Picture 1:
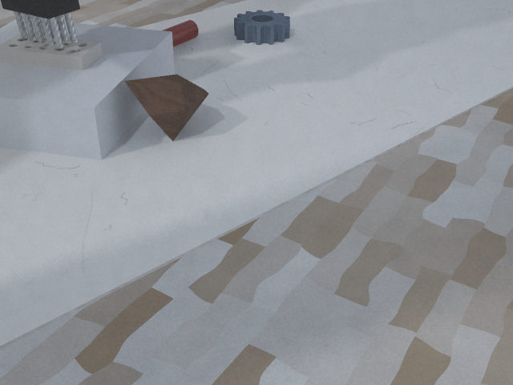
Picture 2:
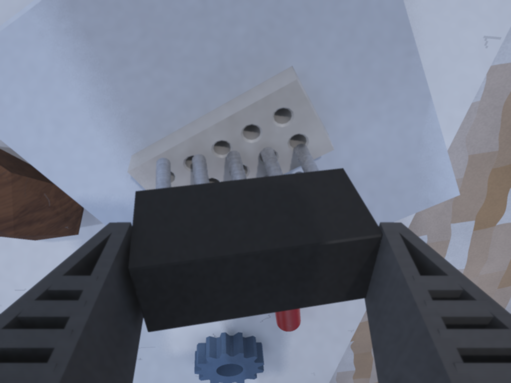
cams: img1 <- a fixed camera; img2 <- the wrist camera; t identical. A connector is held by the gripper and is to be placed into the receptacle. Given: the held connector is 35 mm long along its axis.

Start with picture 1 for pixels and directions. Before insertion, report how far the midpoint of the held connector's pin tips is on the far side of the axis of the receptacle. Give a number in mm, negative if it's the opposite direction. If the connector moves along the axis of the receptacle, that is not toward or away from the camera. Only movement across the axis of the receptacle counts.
+1.2

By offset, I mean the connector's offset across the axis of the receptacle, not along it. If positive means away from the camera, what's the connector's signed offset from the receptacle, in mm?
+1.2 mm

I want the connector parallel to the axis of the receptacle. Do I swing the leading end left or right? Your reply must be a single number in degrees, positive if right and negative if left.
-5

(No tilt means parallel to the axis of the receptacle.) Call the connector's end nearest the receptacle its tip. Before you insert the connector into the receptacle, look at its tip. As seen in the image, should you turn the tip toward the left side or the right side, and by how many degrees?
The left side, 5 degrees

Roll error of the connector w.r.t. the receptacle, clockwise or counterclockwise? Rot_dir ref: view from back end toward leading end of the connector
Clockwise

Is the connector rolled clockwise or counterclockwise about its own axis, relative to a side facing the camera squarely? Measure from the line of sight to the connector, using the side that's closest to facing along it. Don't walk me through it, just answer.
Counterclockwise

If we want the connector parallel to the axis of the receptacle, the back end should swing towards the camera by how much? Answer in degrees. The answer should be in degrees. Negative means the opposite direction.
+4
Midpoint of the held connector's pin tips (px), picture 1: x=49, y=39
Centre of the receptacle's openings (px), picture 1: x=48, y=44
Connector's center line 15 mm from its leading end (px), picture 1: x=40, y=8
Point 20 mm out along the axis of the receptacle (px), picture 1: x=40, y=3
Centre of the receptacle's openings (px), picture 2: x=231, y=160
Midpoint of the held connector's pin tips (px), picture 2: x=234, y=170
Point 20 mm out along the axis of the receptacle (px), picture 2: x=234, y=219
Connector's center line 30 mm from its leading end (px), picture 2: x=256, y=265
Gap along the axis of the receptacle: 2.1 mm
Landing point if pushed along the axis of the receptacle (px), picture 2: x=233, y=165
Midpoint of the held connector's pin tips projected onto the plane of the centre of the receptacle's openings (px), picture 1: x=49, y=43
